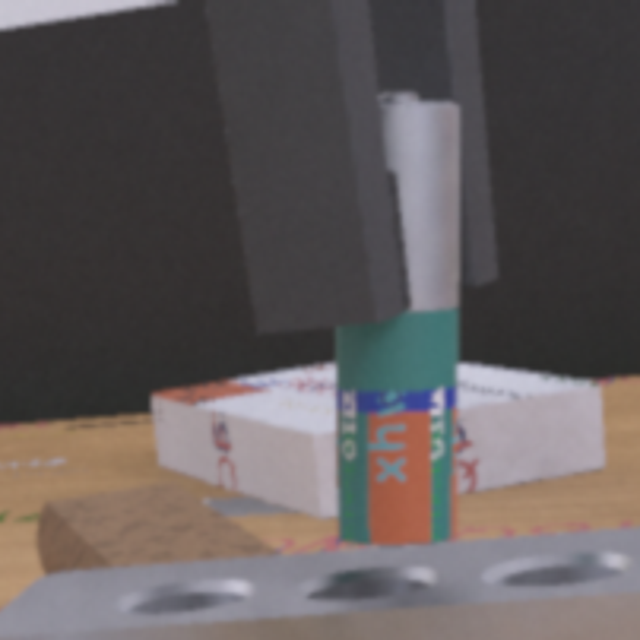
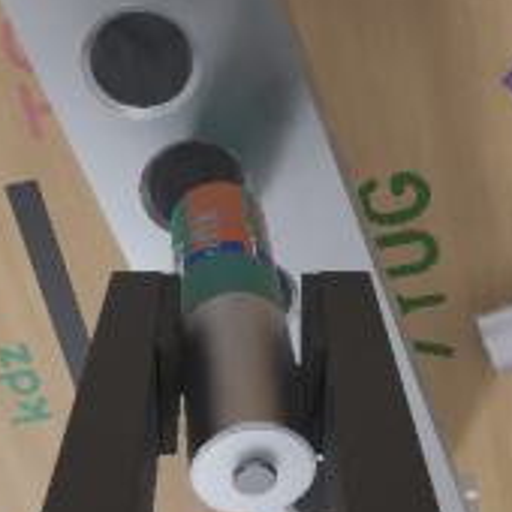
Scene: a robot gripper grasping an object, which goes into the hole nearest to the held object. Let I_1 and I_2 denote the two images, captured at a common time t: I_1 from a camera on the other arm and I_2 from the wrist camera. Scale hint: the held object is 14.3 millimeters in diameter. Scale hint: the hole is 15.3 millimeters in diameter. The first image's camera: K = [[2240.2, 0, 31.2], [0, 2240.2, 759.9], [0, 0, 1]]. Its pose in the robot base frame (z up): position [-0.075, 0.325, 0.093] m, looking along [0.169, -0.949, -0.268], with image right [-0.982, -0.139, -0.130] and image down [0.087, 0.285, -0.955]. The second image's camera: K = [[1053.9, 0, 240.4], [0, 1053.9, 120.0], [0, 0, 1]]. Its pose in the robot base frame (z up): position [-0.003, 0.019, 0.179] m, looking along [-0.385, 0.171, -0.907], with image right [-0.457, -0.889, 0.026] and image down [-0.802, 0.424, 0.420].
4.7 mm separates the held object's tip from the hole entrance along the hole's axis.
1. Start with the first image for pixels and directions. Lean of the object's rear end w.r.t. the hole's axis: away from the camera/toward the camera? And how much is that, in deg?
Away, 2°

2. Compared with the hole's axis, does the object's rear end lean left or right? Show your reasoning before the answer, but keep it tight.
Tip at [397, 538]
50 mm back along its center line: [396, 105]
If it were straight, that would be at [359, 109]
The difference has a component of 37.6 px right
At about 8.88 px/mm, that's 37.6 / 8.88 = 4.2 mm
Its rear end leans asin(4.2 / 50) = 5° that way, so its tip points left
=> Right

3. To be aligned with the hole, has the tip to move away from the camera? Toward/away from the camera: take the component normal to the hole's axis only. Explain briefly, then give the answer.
The first image: tip at [397, 538], hole at [367, 583]
The second image: tip at [217, 221], hole at [196, 189]
Let g be the gap along the axis, d the offset away from the first image's camera, and s the offset to the right in the first image
s ≈ 4.0 mm
In the first image it looks 5.0 mm out along the axis: 0.98 g + 0.21 d = 5.0
In the second image it looks 3.3 mm across the axis (right is positive): 0.87 d + 0.5 s = 3.3
Solving: g = 4.8 mm, d = 1.5 mm
=> No

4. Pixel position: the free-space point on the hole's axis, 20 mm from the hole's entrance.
[351, 417]

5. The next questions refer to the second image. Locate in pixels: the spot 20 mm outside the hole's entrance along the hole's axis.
[194, 259]

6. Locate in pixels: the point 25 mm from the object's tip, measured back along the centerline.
[232, 326]

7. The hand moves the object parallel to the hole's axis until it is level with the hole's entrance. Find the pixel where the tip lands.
[217, 205]

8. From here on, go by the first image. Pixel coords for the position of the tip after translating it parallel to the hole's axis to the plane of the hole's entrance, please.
[400, 577]

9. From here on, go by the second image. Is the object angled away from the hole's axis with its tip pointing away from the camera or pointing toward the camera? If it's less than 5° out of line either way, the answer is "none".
none

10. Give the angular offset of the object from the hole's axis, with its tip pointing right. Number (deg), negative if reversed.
-4

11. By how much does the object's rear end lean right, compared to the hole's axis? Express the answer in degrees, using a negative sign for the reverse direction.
4
